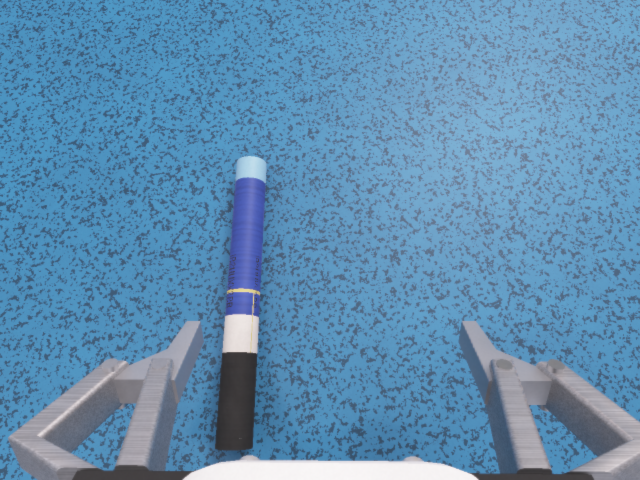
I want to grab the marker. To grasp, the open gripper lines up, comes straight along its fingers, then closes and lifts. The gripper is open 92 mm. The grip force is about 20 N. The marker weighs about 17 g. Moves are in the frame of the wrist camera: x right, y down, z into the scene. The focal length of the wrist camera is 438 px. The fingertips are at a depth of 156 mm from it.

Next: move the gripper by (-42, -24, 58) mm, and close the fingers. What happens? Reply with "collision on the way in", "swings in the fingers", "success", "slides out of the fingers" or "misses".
success
